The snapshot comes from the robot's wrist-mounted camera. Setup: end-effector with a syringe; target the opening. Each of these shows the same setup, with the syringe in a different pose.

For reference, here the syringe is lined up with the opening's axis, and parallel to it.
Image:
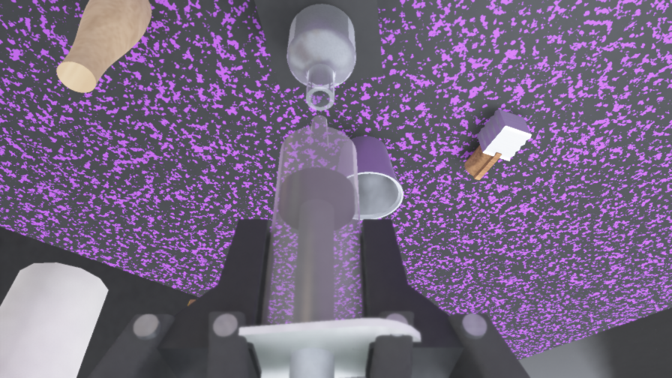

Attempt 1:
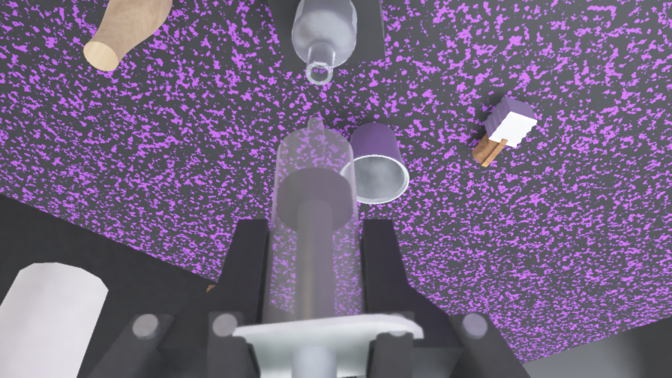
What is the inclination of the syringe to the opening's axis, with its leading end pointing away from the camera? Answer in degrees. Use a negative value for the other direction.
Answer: 1

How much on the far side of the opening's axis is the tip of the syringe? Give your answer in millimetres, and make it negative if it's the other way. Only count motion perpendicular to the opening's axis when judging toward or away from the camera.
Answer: 1
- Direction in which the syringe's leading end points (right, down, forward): [-0.03, -0.72, 0.69]
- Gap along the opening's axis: 27 mm

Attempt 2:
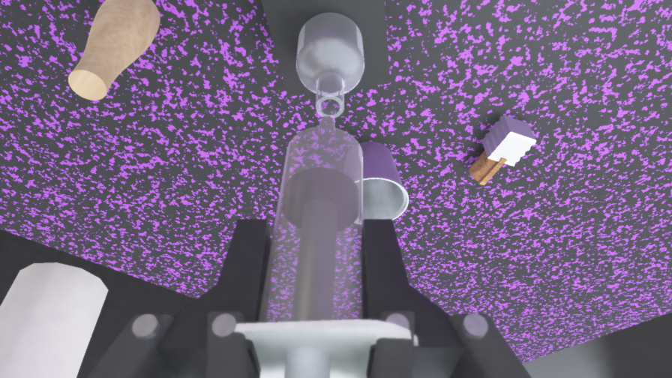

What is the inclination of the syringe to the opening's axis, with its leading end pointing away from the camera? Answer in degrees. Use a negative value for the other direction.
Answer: 0

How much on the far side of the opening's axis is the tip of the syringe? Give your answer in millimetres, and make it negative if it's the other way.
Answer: -2
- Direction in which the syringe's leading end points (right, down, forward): [0.04, -0.73, 0.68]
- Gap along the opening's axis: 11 mm

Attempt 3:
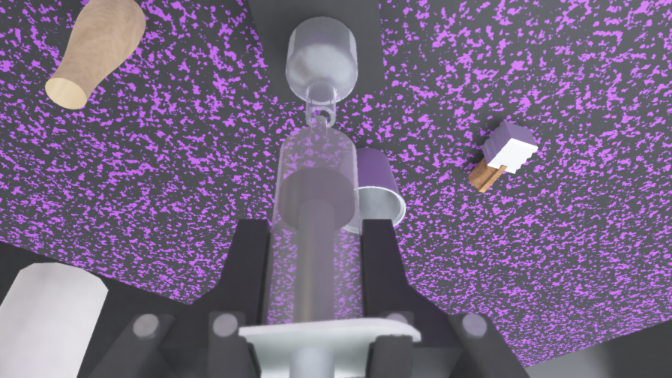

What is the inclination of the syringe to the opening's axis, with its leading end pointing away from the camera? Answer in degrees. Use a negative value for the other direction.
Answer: 0

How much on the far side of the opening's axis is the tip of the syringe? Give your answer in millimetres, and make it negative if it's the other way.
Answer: 0
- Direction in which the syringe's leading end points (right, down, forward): [-0.01, -0.73, 0.68]
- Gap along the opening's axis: 1 mm

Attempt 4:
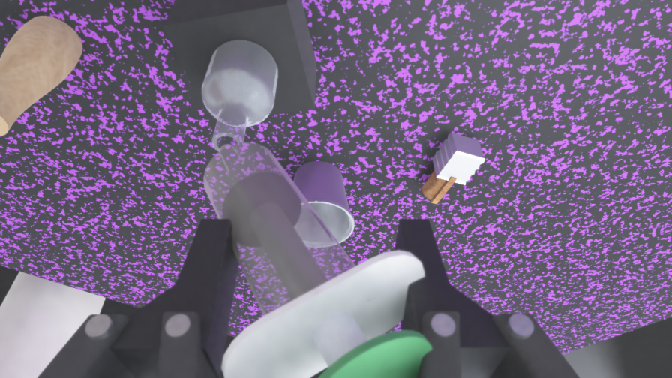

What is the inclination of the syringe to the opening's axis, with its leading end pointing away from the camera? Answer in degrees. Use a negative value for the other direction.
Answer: 19

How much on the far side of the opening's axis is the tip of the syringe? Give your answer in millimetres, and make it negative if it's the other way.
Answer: 1
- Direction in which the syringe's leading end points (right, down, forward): [-0.46, -0.53, 0.71]
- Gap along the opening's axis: 2 mm

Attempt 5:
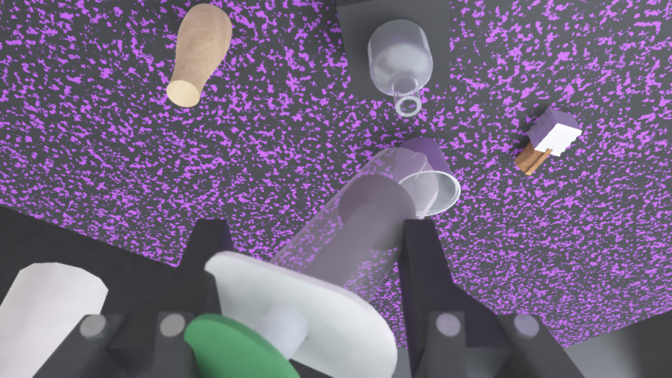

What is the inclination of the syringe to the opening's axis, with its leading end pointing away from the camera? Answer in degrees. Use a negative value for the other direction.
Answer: 22

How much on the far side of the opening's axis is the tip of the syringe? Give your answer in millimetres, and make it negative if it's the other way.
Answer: -2
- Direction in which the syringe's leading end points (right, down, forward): [0.48, -0.47, 0.74]
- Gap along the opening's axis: 31 mm

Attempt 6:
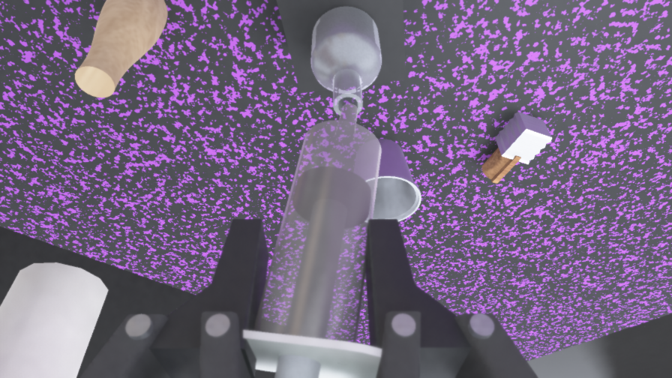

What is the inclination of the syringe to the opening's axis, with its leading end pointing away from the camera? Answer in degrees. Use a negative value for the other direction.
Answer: -6

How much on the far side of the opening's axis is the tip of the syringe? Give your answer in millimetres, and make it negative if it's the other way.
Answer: -4
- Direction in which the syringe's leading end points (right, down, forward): [0.16, -0.80, 0.58]
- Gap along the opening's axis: 8 mm

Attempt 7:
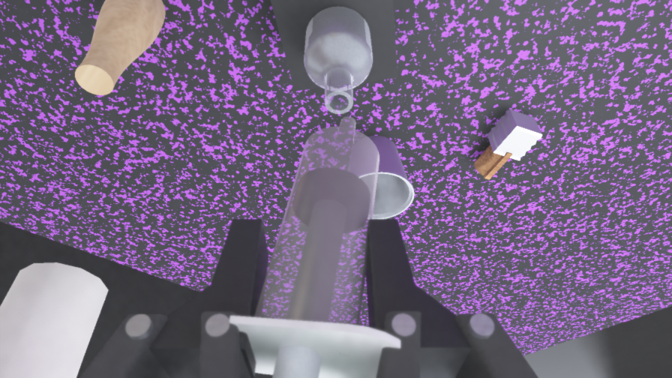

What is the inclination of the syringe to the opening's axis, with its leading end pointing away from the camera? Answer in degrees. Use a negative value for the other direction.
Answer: 1

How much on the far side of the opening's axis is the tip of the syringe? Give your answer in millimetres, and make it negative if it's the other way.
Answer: -1
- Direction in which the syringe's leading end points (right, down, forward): [0.15, -0.72, 0.67]
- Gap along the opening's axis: 12 mm
